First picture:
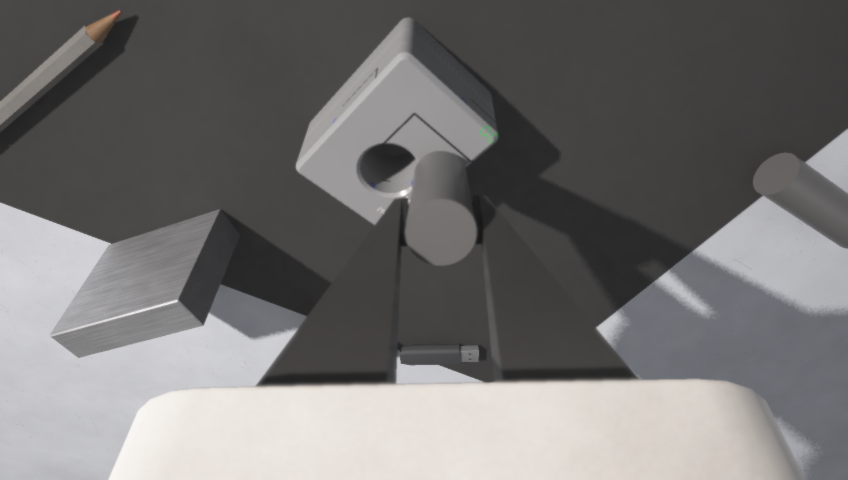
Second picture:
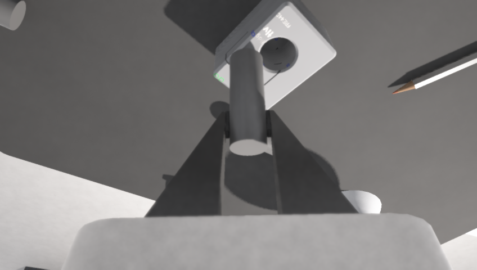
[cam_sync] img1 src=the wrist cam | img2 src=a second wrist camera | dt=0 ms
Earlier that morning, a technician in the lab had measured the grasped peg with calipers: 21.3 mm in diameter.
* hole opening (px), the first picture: [389, 171]
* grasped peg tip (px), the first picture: [440, 176]
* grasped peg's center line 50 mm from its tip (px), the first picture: [440, 218]
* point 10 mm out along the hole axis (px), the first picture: [387, 185]
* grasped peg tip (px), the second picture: [246, 59]
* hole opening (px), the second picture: [277, 55]
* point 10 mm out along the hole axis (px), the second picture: [279, 63]
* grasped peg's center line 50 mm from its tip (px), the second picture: [248, 127]
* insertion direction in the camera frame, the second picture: [0.00, -0.70, 0.72]
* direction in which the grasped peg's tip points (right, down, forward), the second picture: [-0.01, -0.90, 0.44]
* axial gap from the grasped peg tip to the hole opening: 0.0046 m
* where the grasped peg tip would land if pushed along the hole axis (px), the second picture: [245, 56]
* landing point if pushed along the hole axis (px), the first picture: [440, 170]

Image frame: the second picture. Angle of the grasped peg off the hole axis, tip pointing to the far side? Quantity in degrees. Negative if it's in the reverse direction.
-19.3

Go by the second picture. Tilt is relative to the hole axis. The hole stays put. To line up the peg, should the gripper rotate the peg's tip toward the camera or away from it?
Rotate the tip 19.3° away from the camera.

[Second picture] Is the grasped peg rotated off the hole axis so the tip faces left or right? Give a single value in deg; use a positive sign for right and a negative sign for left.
2.3

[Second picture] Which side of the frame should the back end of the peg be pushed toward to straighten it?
Right

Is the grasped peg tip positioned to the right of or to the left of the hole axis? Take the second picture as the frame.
left

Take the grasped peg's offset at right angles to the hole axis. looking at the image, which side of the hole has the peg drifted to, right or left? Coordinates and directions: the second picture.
left
